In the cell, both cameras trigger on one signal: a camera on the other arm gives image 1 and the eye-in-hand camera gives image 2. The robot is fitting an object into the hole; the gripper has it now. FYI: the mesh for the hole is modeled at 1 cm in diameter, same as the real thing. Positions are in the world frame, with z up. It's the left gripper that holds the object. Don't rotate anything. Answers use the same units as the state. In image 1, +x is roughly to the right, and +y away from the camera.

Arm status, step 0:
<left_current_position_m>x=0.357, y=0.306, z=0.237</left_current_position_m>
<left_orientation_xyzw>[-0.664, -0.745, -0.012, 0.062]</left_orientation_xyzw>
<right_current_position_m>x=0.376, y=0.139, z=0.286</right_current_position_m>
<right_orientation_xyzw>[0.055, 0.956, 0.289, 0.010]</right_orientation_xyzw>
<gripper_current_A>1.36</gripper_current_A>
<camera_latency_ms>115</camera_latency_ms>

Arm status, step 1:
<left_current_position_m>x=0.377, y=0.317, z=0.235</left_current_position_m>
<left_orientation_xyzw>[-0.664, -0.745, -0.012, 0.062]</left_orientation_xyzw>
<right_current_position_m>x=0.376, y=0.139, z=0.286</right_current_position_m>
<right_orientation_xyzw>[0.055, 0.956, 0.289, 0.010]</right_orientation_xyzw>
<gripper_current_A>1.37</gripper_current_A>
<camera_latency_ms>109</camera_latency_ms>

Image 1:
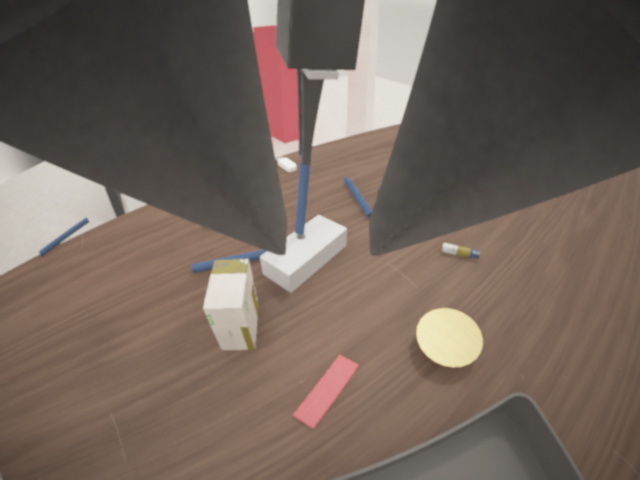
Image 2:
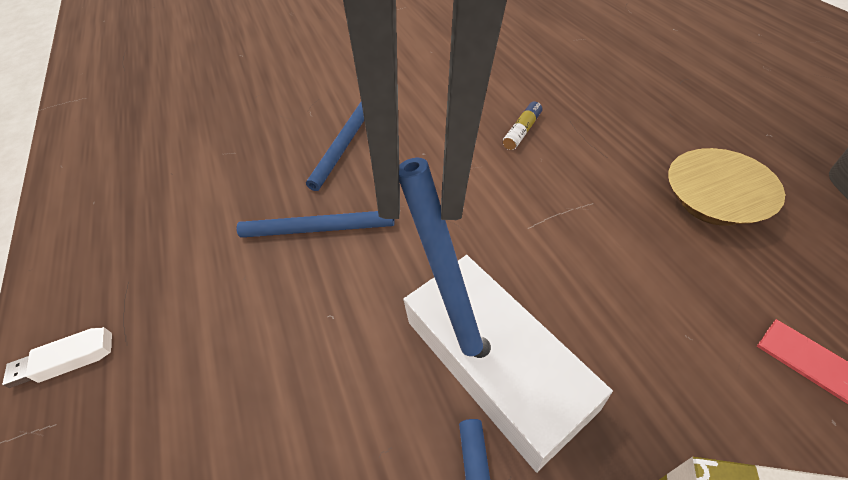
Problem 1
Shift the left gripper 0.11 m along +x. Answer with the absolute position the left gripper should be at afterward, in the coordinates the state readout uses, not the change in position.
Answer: x=0.487, y=0.317, z=0.235
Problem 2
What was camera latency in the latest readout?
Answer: 109 ms
